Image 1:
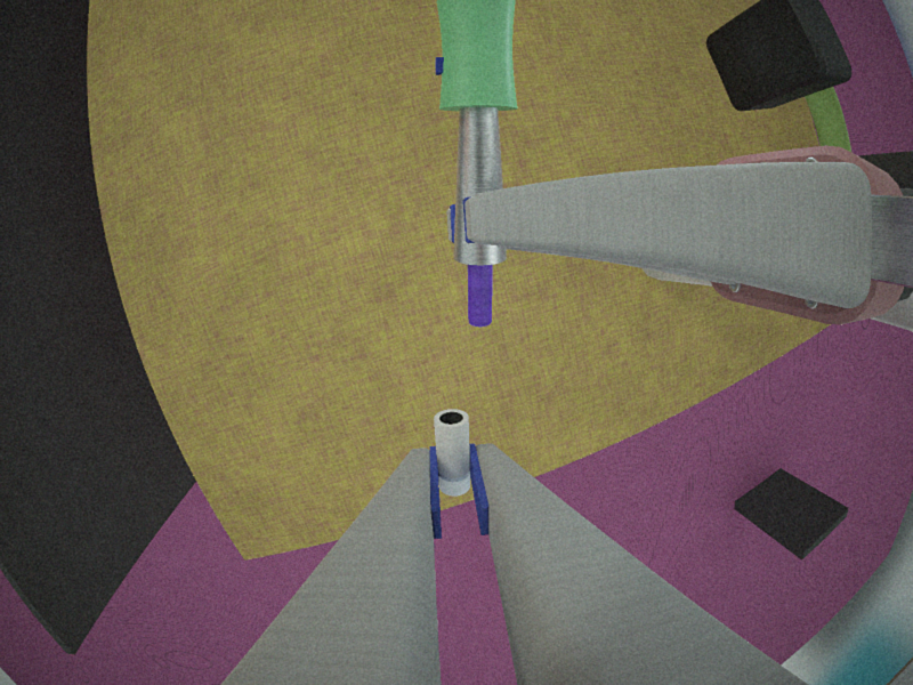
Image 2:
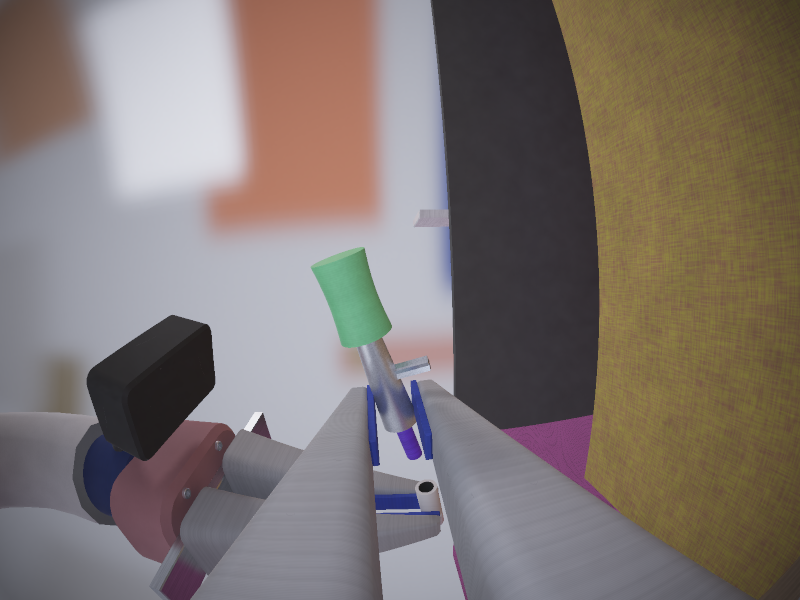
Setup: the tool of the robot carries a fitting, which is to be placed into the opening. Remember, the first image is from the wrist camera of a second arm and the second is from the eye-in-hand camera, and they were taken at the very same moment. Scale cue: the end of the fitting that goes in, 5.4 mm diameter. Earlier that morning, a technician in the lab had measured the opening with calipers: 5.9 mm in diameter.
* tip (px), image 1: (479, 322)
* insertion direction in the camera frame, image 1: [0.04, 0.93, 0.36]
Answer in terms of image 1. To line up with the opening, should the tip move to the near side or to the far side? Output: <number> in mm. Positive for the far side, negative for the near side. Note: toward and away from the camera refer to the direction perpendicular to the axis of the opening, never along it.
-0.4
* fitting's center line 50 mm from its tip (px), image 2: (362, 324)
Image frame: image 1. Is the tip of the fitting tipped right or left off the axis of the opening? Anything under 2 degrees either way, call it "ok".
ok
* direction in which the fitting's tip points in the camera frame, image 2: [0.31, 0.91, 0.27]
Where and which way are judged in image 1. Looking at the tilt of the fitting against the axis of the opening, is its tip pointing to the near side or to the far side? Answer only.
far side
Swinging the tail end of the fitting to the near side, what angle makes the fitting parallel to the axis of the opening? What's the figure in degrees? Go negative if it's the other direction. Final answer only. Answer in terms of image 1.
-6.9
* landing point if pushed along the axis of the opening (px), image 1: (481, 416)
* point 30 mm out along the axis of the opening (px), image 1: (445, 302)
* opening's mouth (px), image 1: (451, 417)
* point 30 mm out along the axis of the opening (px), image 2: (412, 430)
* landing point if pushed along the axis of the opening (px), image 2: (426, 501)
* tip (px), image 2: (414, 454)
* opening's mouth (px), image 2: (426, 487)
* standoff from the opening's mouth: 25.0 mm
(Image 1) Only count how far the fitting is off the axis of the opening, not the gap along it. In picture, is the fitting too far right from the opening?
Yes
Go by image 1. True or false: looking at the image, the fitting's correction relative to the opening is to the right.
False
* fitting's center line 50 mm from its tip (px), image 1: (478, 93)
